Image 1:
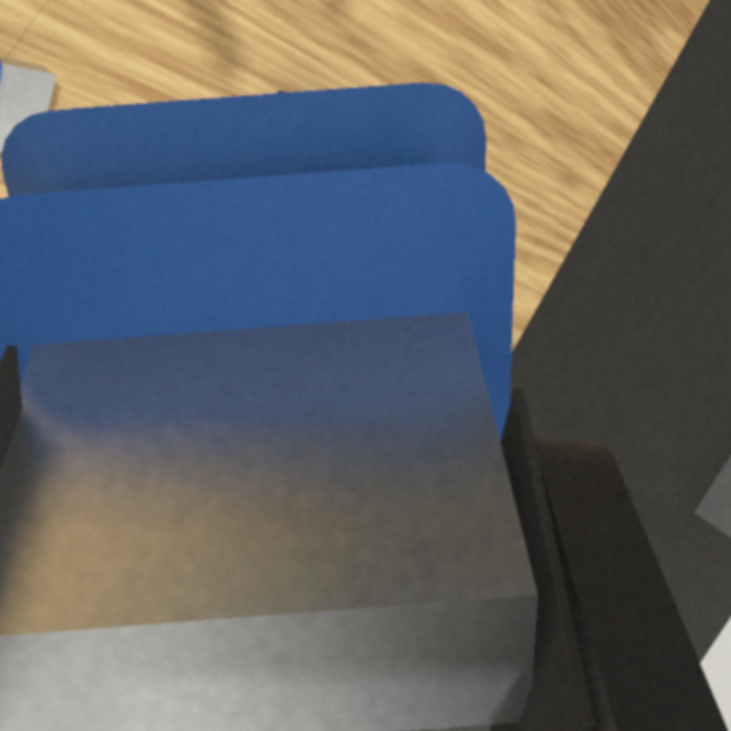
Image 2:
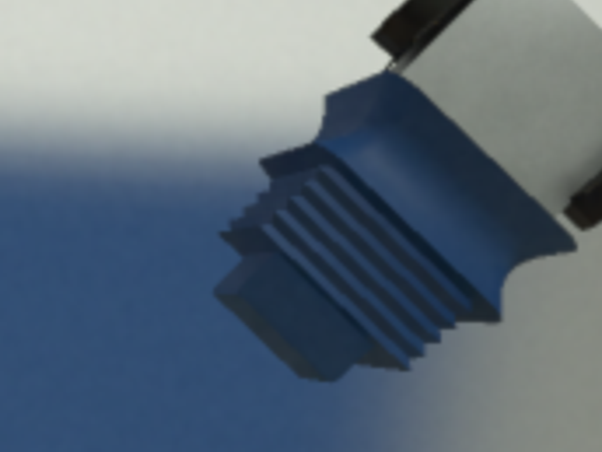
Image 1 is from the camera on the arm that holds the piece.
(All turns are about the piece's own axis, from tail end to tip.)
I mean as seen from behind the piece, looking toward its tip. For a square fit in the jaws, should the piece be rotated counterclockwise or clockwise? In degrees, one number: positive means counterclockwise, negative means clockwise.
-10
